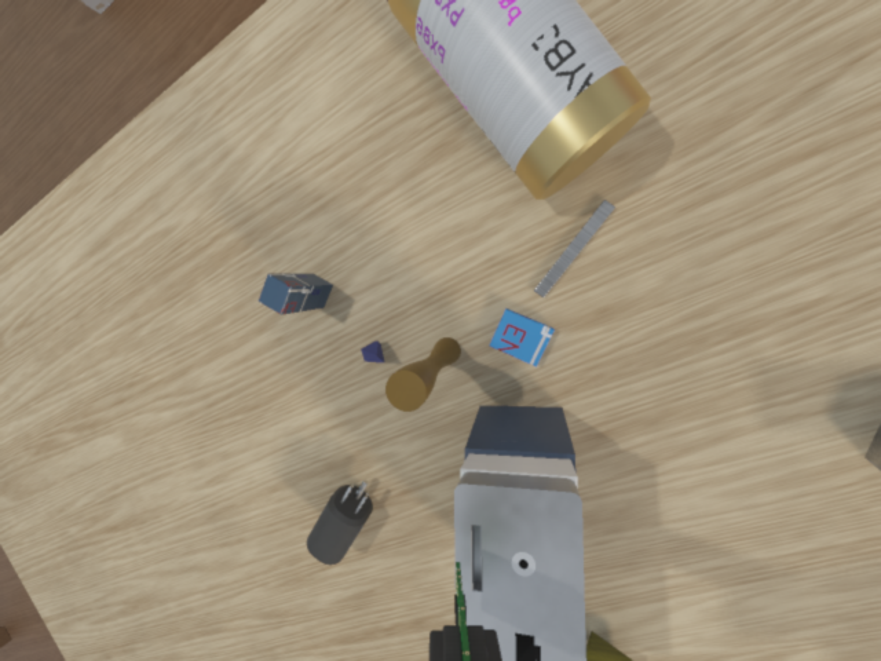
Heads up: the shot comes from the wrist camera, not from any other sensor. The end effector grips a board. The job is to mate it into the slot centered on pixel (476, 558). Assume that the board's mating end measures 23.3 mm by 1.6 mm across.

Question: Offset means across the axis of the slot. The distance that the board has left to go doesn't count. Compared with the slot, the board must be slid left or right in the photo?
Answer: Right
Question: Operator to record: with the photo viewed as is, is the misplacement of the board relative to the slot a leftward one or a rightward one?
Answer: Leftward
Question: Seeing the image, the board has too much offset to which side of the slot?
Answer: The left
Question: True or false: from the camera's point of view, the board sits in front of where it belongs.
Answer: False
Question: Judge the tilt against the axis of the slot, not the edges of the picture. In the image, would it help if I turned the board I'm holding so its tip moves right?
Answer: Yes
